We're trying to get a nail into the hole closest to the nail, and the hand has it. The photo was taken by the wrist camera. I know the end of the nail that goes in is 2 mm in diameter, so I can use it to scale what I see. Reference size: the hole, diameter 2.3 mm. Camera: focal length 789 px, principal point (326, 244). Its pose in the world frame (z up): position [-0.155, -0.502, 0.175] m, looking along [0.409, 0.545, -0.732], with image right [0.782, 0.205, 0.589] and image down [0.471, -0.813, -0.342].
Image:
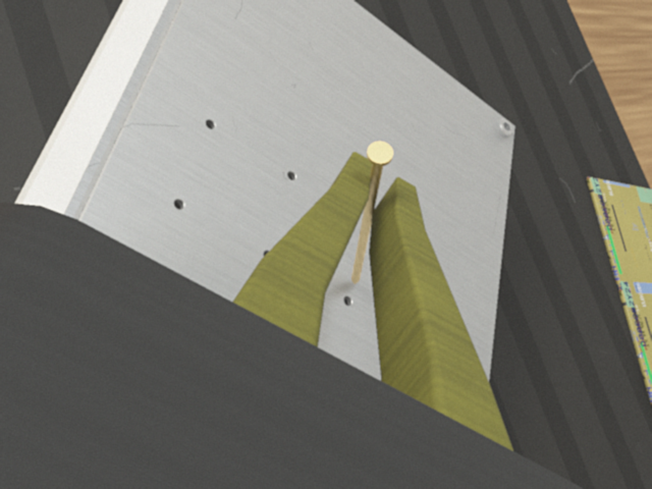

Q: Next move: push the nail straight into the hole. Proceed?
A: No. Tilt the nail's tail end 18° toward the bottom of the picture and 29° to the far side, pivoting on its tip. Shift the nail 0.29 cm toward the bottom of the picture and 0.41 cm to the near side. Then push it straight in.

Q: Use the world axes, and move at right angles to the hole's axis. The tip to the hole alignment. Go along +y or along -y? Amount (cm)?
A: 0.50 cm -y

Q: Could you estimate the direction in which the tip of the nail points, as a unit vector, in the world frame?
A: [0.54, 0.13, -0.83]

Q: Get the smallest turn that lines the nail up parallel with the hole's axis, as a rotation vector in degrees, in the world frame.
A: [-8, 33, 0]
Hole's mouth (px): (348, 300)
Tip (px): (354, 283)
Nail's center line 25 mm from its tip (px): (363, 237)
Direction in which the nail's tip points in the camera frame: [-0.04, 0.43, 0.90]

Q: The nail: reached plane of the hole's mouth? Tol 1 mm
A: Yes
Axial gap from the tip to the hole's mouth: 0.02 cm
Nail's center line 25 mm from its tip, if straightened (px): (426, 248)
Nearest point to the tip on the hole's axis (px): (348, 300)
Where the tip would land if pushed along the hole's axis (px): (354, 284)
